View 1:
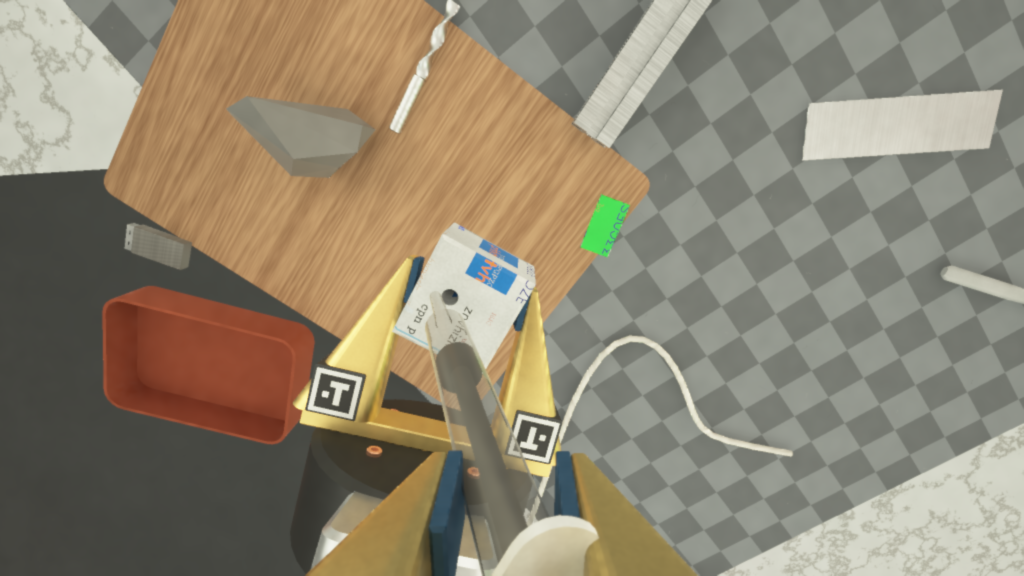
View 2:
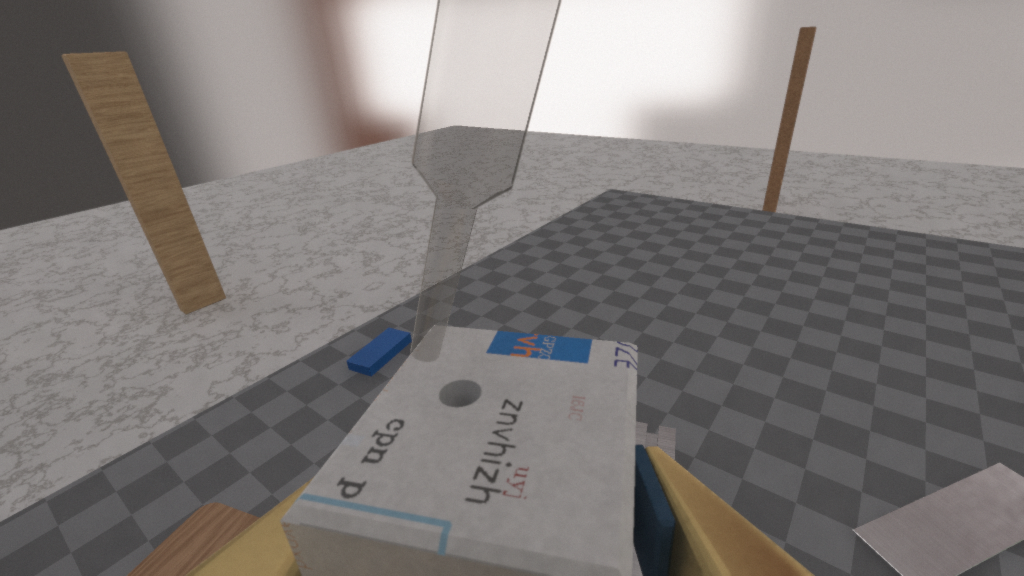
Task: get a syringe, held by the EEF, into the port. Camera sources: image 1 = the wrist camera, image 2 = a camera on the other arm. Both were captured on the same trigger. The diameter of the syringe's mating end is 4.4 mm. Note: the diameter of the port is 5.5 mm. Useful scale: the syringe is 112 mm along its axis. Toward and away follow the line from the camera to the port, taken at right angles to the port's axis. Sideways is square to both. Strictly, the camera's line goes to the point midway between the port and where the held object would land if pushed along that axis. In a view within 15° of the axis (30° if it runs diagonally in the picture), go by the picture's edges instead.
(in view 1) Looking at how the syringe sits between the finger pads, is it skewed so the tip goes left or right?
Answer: Left
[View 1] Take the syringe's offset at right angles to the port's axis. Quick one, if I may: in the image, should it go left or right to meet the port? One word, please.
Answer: right
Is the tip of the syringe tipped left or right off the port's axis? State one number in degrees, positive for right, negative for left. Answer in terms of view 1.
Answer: -17
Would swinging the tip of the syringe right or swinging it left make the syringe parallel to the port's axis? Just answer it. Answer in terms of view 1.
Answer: Right
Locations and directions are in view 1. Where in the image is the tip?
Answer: (435, 296)
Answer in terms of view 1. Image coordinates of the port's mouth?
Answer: (449, 297)
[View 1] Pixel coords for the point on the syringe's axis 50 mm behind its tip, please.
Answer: (463, 382)
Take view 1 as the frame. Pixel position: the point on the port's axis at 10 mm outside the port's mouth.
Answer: (444, 307)
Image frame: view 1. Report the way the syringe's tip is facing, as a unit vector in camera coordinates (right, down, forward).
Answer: [-0.28, -0.35, 0.89]
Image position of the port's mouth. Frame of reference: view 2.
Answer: (460, 392)
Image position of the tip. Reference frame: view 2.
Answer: (424, 353)
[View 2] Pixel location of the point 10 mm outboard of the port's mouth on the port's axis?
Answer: (451, 324)
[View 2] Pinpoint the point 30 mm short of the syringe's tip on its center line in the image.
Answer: (479, 98)
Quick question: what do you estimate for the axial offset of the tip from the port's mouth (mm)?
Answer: 5.6 mm
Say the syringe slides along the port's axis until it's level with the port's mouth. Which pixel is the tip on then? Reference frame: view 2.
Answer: (430, 389)
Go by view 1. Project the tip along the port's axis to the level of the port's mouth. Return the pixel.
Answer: (438, 291)
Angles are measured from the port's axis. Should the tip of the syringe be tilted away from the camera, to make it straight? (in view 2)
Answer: No
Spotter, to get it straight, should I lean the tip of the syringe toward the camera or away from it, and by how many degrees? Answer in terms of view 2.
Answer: Toward the camera, 4°
